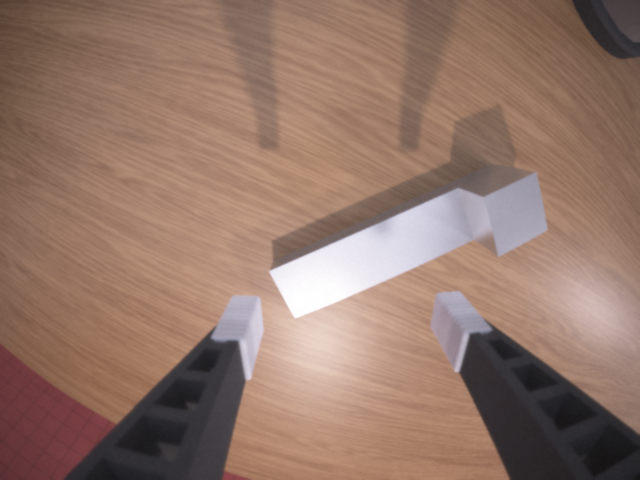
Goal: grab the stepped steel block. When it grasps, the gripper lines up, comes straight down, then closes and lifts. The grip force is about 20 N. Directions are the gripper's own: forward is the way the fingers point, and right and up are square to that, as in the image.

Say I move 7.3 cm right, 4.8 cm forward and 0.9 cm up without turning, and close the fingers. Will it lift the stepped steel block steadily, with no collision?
No.

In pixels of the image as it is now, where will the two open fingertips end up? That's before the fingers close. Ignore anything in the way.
[431, 243] and [526, 242]
